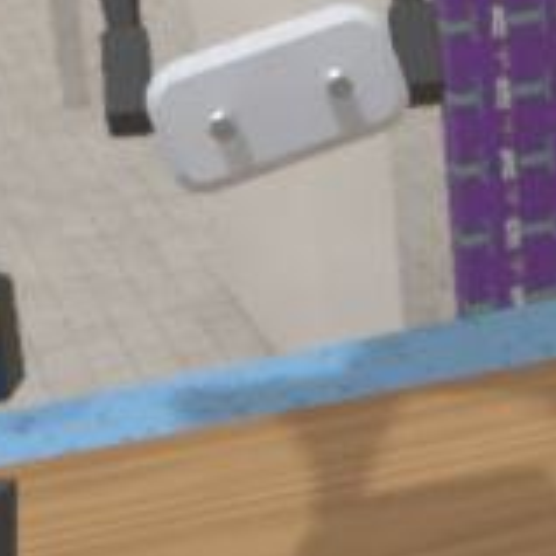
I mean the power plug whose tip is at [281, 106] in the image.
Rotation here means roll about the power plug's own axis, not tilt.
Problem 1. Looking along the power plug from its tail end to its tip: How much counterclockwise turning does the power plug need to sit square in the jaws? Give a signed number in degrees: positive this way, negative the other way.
14

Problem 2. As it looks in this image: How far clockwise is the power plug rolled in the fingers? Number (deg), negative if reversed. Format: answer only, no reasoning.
-14

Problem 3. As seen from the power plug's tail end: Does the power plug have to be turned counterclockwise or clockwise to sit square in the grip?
counterclockwise
